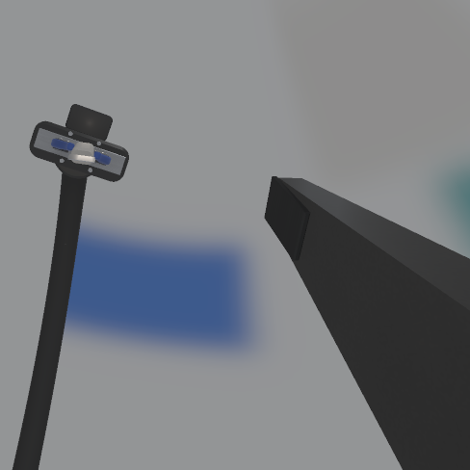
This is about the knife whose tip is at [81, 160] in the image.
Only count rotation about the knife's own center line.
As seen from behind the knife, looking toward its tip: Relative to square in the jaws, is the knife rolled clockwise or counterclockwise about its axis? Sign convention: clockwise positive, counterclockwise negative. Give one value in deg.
11
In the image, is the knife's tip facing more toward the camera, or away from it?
toward
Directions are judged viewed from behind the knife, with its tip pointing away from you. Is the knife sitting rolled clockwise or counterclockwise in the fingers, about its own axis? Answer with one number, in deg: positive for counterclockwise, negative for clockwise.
-11
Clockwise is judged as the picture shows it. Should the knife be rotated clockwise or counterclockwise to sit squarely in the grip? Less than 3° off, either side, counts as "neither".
clockwise
